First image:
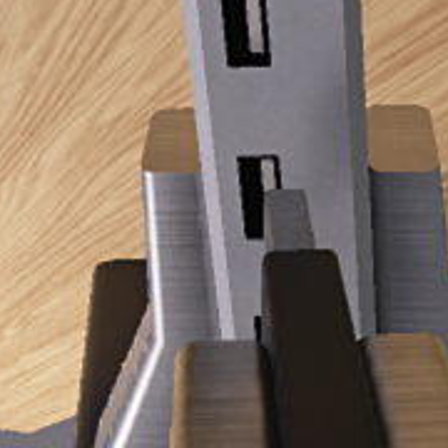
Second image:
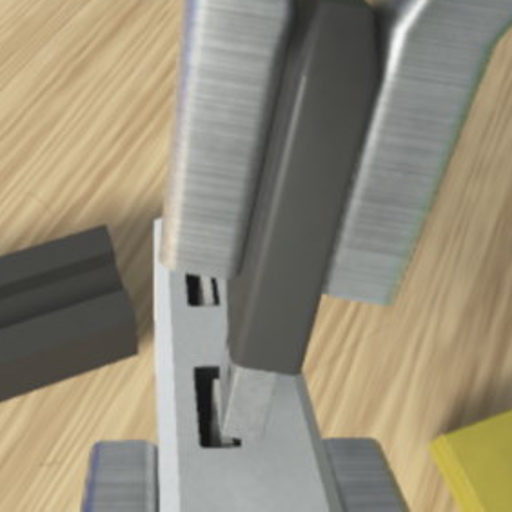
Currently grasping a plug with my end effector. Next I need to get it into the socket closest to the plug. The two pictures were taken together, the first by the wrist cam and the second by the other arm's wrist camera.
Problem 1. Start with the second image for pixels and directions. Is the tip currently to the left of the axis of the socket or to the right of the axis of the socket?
Right
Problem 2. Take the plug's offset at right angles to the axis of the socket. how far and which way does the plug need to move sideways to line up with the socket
2.7 mm left
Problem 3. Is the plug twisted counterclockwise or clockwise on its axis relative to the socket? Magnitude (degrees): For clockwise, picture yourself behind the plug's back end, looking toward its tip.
5° clockwise
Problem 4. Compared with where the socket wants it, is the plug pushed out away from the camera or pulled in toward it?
Pulled in
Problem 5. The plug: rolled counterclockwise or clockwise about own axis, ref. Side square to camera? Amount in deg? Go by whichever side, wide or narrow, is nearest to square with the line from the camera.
13° counterclockwise
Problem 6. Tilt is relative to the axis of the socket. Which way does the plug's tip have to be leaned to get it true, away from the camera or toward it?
Away
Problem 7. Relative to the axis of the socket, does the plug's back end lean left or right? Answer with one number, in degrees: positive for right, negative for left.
+8
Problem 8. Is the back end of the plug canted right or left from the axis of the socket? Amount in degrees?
8° right
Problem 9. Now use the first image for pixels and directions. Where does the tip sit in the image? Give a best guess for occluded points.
(283, 231)
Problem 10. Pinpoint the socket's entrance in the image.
(261, 198)
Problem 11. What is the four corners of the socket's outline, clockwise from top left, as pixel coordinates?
(236, 155), (279, 154), (286, 240), (245, 240)
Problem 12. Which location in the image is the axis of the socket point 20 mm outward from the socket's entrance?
(253, 348)
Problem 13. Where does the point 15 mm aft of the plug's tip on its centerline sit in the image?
(301, 343)
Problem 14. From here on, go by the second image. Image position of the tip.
(238, 398)
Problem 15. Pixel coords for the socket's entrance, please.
(215, 404)
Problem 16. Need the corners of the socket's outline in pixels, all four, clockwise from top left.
(192, 366), (229, 366), (242, 447), (199, 448)
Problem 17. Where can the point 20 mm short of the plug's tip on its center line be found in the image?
(272, 253)
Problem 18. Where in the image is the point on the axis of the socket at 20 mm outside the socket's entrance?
(222, 265)
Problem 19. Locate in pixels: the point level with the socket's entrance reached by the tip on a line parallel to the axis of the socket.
(237, 417)
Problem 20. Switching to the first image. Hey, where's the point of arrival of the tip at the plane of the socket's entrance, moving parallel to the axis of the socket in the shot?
(283, 212)
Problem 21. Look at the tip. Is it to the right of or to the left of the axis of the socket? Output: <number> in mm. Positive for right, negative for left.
+2.6
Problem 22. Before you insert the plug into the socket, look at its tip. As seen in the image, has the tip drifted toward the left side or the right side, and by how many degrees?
The left side, 8 degrees
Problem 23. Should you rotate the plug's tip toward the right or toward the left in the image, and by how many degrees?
Toward the right, 8°
